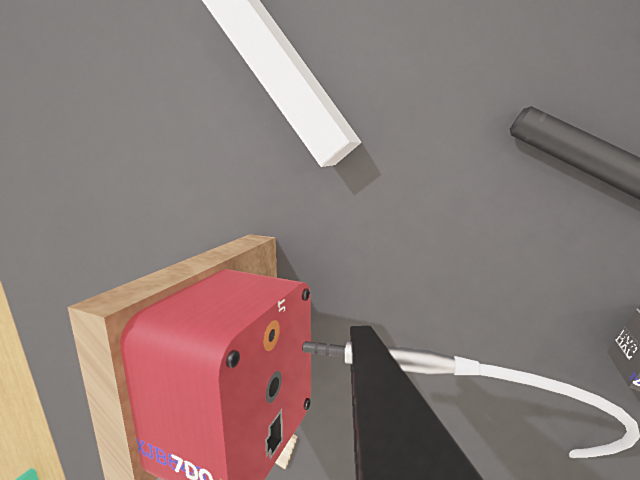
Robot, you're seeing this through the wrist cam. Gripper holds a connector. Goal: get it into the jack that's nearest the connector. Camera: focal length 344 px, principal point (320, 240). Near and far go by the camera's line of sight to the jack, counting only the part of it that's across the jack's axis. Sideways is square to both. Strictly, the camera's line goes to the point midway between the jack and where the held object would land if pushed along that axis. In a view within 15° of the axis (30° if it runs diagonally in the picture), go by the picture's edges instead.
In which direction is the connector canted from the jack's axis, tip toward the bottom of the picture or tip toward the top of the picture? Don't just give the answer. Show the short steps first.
Tip at (303, 346)
30 mm back along its center line: (401, 358)
If it were straight, that would be at (399, 370)
The difference has a component of 12.4 px toward the top of the picture
At about 3.66 px/mm, that's 12.4 / 3.66 = 3.4 mm
Its tail end leans asin(3.4 / 30) = 7° that way, so its tip points toward the bottom of the picture
Final answer: down
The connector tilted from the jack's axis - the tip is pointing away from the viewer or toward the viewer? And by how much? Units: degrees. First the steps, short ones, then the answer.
If it were straight, the connector would be seen about 68° from end-on
It's seen about 74° from end-on
Its tail end leans 74 - 68 = 6° away from the viewer, so its tip points toward the viewer
Final answer: toward, 6 degrees
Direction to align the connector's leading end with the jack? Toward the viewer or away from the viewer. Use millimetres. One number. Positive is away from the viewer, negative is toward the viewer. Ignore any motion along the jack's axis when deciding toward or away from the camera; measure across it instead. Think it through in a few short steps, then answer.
Tip at (303, 346), jack at (271, 335)
Gap along the axis ≈ 10.9 mm
Pushed straight in, it lands at (273, 338)
Its miss has a component of 2.2 px away from the viewer
Scale that way ≈ 1.42 px/mm
Offset = 2.2 / 1.42 = 1.5 mm
Final answer: -1.5
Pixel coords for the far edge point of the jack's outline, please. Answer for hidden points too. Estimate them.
(274, 336)
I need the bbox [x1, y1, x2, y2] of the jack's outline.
[268, 328, 275, 342]
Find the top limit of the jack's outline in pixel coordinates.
(273, 328)
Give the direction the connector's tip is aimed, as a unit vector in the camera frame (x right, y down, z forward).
[-0.96, -0.04, 0.26]
